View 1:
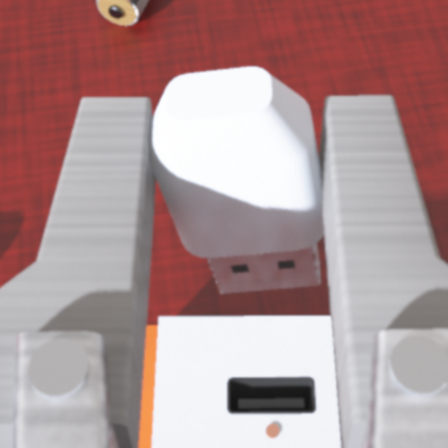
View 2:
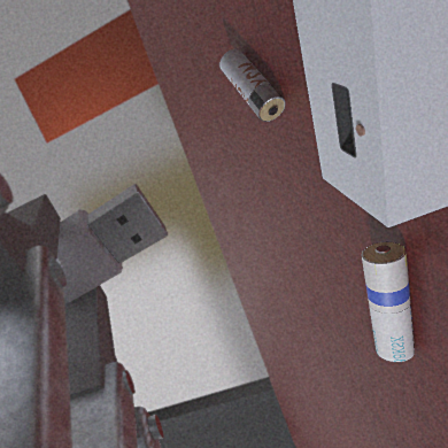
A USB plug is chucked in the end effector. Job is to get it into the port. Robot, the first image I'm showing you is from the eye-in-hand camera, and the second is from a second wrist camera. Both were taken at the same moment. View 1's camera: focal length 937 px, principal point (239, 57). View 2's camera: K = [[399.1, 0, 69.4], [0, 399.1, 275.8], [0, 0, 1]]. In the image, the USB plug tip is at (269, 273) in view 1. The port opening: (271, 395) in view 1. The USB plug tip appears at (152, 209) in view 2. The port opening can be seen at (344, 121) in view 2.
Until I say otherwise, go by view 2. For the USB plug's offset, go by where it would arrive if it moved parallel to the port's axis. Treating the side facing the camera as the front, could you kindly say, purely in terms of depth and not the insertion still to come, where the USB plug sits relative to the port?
Behind it
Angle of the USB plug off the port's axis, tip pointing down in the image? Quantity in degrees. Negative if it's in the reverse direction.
-8.1
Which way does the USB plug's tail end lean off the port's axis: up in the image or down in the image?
down
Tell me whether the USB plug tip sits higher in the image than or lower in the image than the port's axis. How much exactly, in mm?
lower, 0.6 mm
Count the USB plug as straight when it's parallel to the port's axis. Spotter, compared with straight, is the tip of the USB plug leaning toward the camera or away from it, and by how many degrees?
Toward the camera, 4.6°
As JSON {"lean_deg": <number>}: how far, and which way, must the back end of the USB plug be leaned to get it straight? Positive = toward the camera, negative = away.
{"lean_deg": 4.6}
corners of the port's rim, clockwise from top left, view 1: (229, 379), (312, 378), (314, 411), (229, 412)
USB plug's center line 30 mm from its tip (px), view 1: (225, 120)
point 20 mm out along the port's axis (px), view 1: (274, 335)
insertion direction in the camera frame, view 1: [0.00, 0.66, 0.75]
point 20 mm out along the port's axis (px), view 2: (229, 171)
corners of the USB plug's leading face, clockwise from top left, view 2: (135, 182), (165, 225), (169, 236), (138, 191)
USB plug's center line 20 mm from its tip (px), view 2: (73, 258)
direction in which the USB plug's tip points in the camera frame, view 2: [0.80, -0.48, -0.36]
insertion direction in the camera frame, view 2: [0.89, -0.37, -0.28]
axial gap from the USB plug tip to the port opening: 35.6 mm
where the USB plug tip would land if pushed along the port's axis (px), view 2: (343, 125)
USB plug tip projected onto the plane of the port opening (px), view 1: (264, 391)
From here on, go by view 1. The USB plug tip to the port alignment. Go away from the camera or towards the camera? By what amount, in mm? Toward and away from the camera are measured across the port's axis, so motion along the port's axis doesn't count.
towards, 0.5 mm
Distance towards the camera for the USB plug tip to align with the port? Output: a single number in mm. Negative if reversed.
0.5
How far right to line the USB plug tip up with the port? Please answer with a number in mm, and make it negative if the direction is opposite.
1.0
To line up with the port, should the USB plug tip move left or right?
right
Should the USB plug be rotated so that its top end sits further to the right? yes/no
yes
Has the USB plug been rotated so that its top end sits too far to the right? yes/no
no
